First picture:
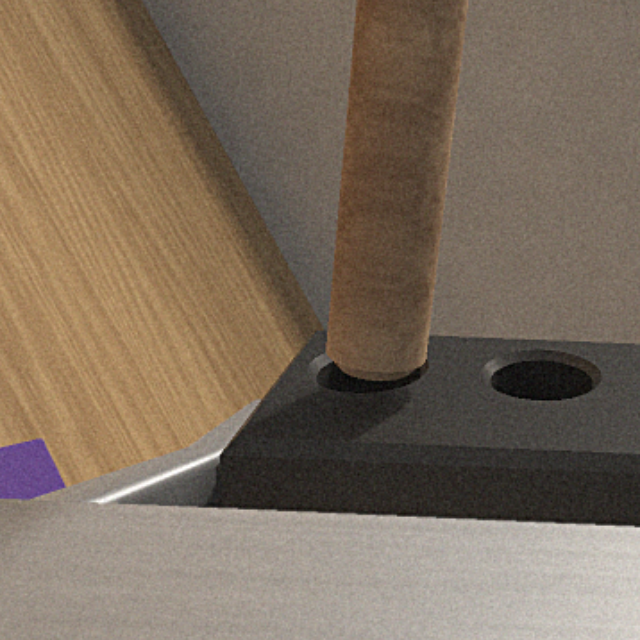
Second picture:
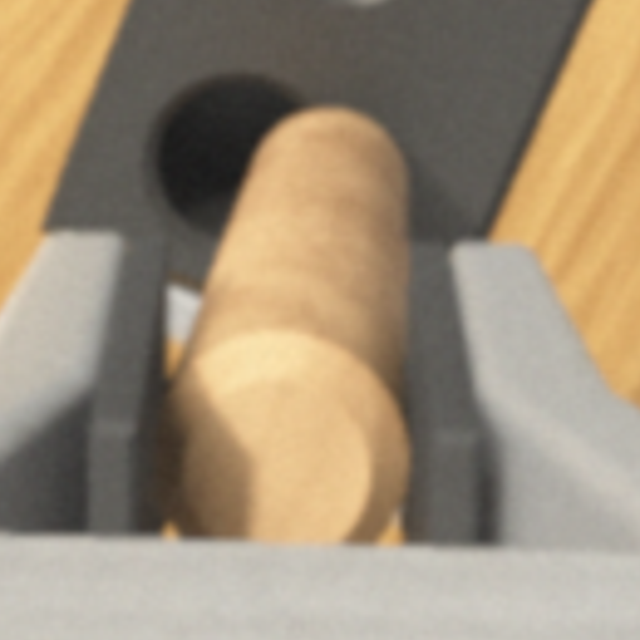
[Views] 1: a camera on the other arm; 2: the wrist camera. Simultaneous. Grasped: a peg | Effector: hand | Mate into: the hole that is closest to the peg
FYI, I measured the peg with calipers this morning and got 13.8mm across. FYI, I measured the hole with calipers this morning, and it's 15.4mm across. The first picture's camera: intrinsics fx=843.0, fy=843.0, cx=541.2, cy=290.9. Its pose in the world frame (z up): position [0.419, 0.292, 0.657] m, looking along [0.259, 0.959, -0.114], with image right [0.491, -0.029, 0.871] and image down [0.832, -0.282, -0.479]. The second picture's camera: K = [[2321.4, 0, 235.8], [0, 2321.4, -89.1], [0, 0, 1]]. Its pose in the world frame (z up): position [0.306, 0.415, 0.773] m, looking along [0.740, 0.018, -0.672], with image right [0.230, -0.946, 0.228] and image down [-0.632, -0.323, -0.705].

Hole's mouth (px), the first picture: [368, 366]
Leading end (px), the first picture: [375, 367]
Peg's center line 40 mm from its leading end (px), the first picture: [405, 76]
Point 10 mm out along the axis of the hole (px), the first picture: [366, 303]
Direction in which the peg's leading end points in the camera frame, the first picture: [-0.15, 0.96, 0.24]
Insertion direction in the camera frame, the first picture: [-0.03, 0.94, 0.33]
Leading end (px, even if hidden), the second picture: [330, 183]
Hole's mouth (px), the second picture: [239, 167]
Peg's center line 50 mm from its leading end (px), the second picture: [306, 309]
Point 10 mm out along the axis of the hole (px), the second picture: [236, 202]
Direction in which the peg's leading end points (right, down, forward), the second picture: [0.07, -0.06, 1.00]
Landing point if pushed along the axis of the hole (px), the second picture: [329, 171]
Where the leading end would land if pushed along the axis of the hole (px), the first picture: [375, 389]
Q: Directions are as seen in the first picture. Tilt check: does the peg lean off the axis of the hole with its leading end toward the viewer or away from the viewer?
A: Toward
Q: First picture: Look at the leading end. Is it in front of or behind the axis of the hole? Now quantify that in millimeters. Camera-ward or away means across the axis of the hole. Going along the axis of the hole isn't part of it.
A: In front, 8.2 mm
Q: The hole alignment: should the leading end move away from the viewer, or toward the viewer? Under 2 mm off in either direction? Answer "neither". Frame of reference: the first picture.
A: Away
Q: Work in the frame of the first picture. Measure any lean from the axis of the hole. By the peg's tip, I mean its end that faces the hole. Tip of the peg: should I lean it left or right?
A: Right.
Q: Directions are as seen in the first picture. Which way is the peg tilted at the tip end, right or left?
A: Left
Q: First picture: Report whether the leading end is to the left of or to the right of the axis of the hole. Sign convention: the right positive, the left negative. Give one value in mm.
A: +0.9
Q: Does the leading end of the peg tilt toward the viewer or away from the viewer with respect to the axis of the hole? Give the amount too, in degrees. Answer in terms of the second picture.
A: Away, 8°
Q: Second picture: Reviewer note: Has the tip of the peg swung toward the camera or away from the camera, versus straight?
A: The tip has swung 8° away from the camera.
